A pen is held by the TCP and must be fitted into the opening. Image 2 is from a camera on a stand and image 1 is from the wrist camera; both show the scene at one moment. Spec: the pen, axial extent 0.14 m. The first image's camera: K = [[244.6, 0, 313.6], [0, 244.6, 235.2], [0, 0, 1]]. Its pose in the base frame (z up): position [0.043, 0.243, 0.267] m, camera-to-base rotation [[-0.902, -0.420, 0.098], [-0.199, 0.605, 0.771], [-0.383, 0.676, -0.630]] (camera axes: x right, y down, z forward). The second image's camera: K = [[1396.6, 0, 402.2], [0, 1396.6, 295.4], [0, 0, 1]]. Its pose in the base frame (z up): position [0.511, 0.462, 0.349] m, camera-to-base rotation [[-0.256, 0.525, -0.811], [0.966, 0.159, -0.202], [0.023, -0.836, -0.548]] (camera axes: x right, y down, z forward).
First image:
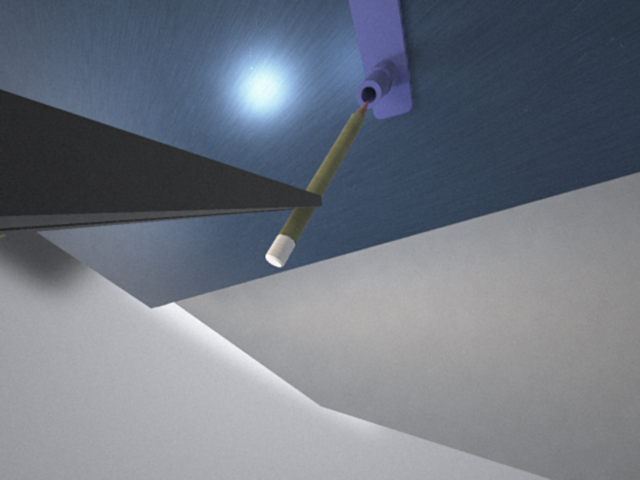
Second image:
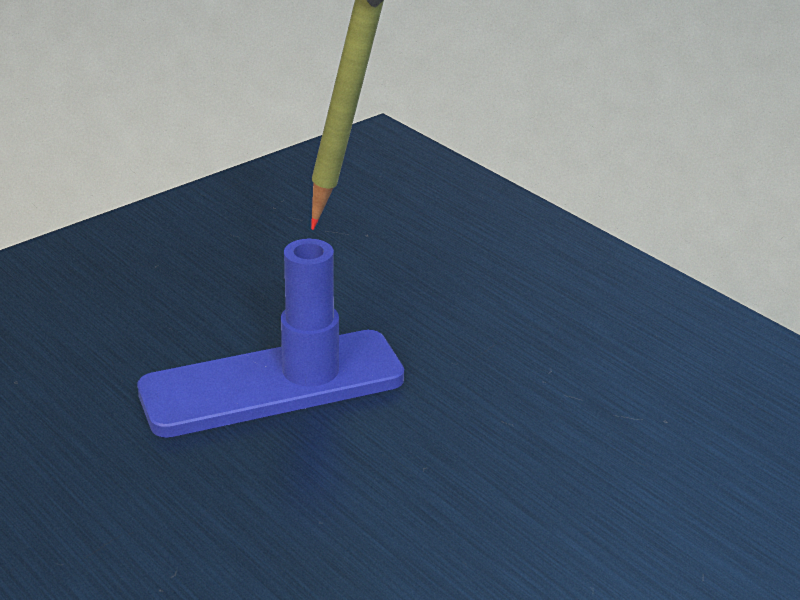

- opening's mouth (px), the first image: (368, 95)
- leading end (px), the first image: (368, 101)
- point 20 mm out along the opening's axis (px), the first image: (361, 104)
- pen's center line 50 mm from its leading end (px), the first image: (342, 144)
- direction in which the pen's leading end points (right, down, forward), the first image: [0.42, -0.79, 0.44]
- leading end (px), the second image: (312, 228)
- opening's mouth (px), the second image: (308, 251)
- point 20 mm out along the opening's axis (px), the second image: (308, 206)
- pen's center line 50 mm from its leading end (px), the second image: (339, 119)
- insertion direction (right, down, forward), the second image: [-0.02, 0.84, 0.55]
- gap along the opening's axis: 9.0 mm
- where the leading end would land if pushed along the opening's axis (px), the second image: (312, 248)
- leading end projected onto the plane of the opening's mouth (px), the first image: (371, 97)
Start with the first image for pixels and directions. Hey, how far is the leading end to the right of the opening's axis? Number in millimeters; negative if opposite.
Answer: 2.2
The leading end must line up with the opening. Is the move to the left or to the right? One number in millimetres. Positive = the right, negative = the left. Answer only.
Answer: -2.2
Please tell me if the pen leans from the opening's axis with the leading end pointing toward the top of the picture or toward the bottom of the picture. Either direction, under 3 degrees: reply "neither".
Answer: up
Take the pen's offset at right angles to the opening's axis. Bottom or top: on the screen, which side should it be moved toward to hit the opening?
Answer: top
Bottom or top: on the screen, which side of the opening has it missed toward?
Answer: bottom
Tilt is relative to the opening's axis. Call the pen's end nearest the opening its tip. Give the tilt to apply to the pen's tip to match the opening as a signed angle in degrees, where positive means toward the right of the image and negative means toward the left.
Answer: -3°
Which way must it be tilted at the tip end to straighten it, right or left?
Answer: left
